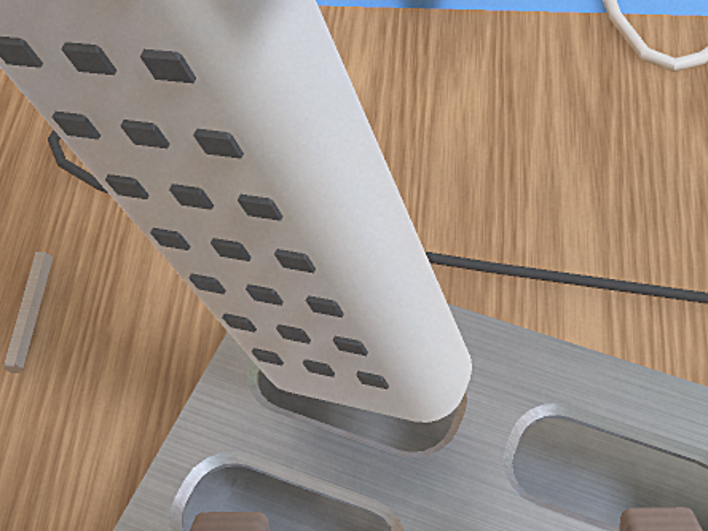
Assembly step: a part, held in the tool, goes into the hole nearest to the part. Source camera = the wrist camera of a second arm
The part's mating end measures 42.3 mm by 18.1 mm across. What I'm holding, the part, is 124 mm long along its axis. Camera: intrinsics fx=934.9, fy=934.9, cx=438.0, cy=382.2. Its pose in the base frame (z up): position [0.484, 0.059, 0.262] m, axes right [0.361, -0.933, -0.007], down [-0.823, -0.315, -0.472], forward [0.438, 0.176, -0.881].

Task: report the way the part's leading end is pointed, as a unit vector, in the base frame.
[0.09, -0.21, -0.97]
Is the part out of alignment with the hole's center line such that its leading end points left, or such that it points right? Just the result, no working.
Right
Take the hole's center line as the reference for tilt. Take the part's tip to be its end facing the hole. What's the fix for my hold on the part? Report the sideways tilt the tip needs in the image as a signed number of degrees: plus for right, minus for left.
-13.1°
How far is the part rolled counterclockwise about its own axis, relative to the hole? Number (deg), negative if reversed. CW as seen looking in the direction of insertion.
1.2
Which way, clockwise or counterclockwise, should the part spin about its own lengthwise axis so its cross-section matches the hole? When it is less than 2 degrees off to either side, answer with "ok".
ok
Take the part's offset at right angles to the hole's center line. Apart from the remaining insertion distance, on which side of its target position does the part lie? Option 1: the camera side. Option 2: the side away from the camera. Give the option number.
1
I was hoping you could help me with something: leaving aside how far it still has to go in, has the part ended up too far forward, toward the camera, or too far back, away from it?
forward
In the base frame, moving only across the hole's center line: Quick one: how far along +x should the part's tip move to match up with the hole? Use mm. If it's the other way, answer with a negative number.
3.8
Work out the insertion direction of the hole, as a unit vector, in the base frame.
[0.00, 0.00, -1.00]
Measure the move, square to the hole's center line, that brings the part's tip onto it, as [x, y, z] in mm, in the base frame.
[3.8, 5.7, 0.0]
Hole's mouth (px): x=356, y=385
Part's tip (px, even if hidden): x=367, y=367
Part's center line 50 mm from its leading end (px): x=265, y=210
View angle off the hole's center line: 28.5 degrees
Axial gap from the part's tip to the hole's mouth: 18.0 mm
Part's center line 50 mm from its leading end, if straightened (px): x=342, y=201
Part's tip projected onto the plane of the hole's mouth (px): x=373, y=409
